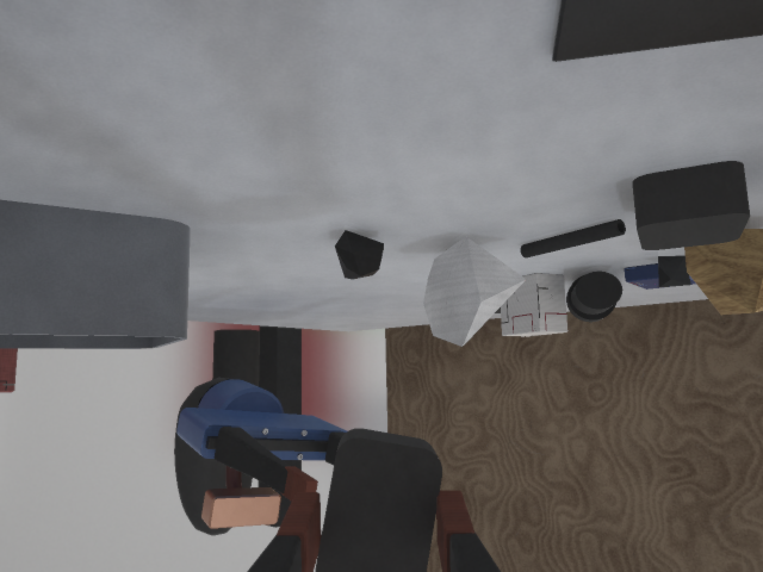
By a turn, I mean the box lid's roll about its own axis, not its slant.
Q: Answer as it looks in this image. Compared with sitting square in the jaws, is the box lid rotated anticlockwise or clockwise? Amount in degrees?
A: Clockwise, 11.1°
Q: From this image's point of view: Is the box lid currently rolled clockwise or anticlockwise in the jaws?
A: Clockwise
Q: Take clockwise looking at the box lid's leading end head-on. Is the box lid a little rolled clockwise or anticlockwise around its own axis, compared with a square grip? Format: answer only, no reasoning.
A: Anticlockwise
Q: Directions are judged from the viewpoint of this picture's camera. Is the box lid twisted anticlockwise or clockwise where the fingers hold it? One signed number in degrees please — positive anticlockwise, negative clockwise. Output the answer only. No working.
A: -11.1
